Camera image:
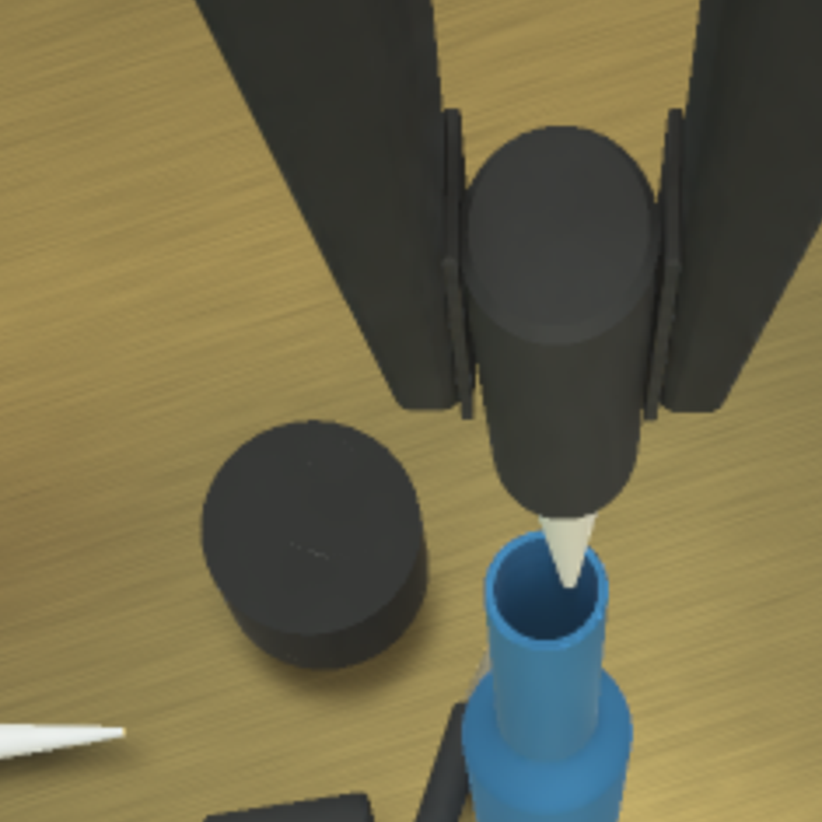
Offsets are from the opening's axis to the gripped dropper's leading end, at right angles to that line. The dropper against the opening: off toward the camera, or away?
toward the camera

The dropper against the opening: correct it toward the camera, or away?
away

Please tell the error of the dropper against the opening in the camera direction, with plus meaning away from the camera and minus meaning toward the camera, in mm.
-2 mm

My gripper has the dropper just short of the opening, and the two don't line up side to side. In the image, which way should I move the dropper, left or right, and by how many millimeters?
Left, 4 mm

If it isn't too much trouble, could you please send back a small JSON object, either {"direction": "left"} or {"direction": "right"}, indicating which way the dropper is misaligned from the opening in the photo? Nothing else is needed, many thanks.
{"direction": "right"}

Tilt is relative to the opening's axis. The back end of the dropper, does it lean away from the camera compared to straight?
No

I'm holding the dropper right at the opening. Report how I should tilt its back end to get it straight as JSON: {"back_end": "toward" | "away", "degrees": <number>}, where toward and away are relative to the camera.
{"back_end": "away", "degrees": 11}

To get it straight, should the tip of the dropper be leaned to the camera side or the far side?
Lean it 11° to the camera side.
